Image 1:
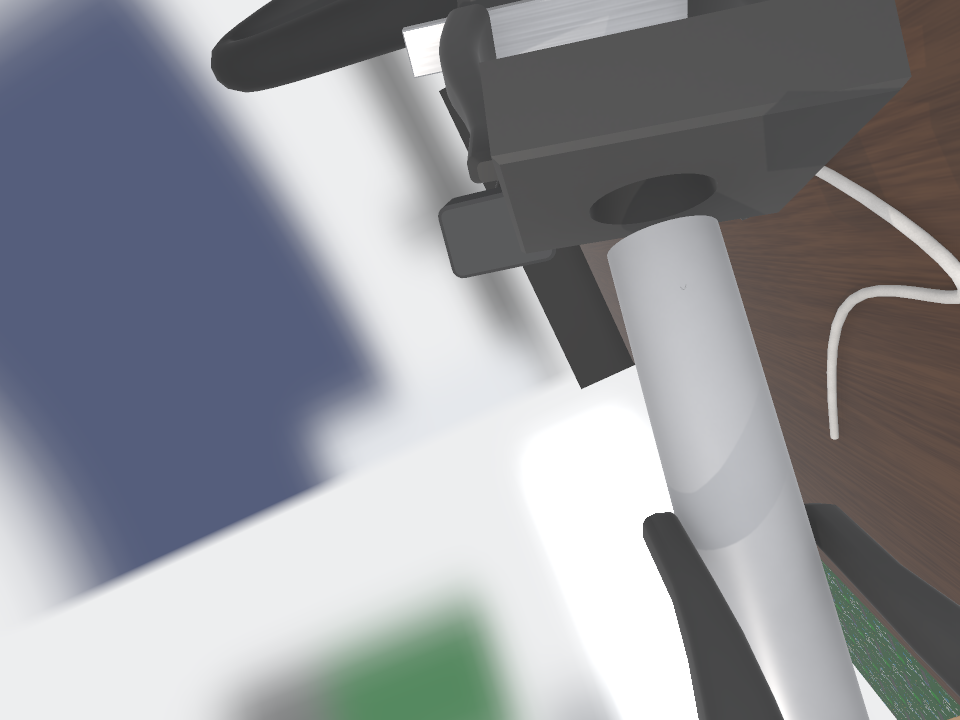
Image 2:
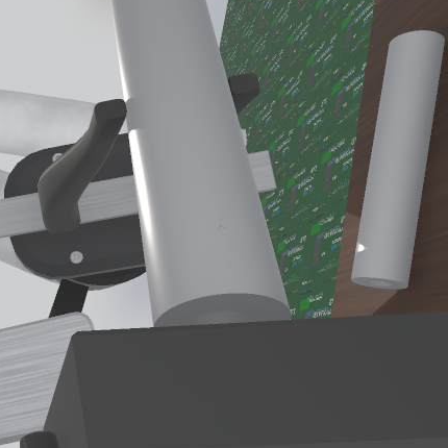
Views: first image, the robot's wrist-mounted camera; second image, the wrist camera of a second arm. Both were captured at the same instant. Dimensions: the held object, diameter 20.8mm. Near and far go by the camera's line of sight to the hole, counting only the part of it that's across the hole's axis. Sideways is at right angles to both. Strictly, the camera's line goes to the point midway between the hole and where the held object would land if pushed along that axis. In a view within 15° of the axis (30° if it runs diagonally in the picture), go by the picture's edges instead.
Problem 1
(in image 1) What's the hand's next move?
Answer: Tilt the held object's tail end 6.0° to the left and 2.4° further from the camera, pivoting on its tip. Move the held object 2.1 mm nearer to the camera. Then push it straight in.
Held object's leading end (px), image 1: [661, 241]
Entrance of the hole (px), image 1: [651, 201]
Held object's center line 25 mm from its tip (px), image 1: [696, 368]
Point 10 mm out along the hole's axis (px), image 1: [659, 252]
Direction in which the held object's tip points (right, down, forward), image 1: [-0.20, -0.96, 0.19]
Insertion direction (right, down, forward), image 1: [-0.12, -0.99, 0.12]
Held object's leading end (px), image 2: [219, 324]
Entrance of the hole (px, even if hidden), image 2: [221, 371]
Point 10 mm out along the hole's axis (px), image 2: [206, 315]
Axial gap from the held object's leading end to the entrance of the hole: 7.4 mm
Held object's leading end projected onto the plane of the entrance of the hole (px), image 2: [231, 367]
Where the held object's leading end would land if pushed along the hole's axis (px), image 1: [655, 204]
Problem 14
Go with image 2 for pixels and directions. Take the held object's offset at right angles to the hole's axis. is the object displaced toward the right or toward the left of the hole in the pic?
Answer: toward the right
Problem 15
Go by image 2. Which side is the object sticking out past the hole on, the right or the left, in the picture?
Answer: right
